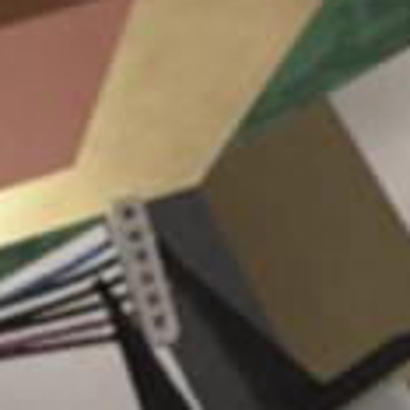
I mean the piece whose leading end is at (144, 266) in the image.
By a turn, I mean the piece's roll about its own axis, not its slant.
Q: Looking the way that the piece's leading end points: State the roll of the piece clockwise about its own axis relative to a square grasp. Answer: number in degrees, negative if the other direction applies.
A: -19

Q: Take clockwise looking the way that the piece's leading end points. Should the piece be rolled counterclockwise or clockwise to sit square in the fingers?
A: clockwise

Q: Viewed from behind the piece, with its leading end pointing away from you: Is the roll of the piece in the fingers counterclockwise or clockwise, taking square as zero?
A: counterclockwise
